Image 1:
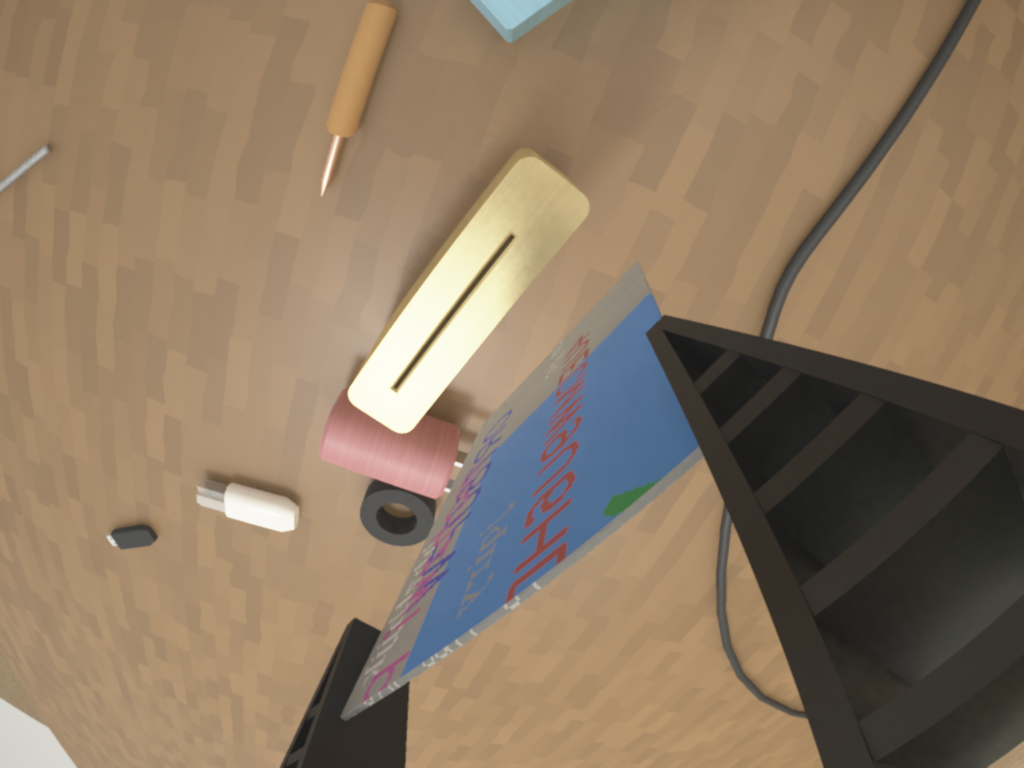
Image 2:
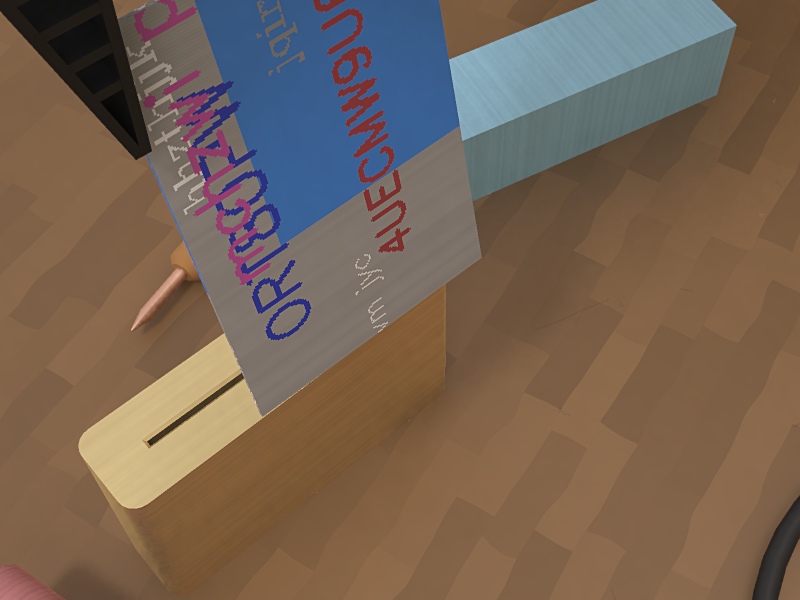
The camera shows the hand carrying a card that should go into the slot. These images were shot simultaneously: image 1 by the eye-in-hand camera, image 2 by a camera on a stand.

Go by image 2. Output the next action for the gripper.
Tilt the card's tail end 6 degrees to the right and 9 degrees toward the viewer, pivoting on its leading end. Shift the card 24.5 mm to the left and 10.2 mm away from the viewer. Then push it straight in.
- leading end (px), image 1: (556, 348)
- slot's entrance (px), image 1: (449, 316)
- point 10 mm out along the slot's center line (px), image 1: (445, 330)
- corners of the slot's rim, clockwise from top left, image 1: (508, 237), (513, 240), (398, 388), (394, 385)
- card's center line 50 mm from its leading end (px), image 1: (527, 451)
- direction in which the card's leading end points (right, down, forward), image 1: [0.16, -0.36, 0.92]
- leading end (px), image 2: (375, 333)
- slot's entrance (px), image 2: (255, 364)
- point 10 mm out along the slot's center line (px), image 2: (249, 339)
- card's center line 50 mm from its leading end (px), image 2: (318, 137)
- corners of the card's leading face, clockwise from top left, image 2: (266, 410), (473, 259), (476, 261), (269, 413)
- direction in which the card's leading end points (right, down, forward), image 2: [0.17, 0.65, 0.74]
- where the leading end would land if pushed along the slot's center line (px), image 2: (379, 385)
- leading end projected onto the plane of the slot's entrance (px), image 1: (550, 318)
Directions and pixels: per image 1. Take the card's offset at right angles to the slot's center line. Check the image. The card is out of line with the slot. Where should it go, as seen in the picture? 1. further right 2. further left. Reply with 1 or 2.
2
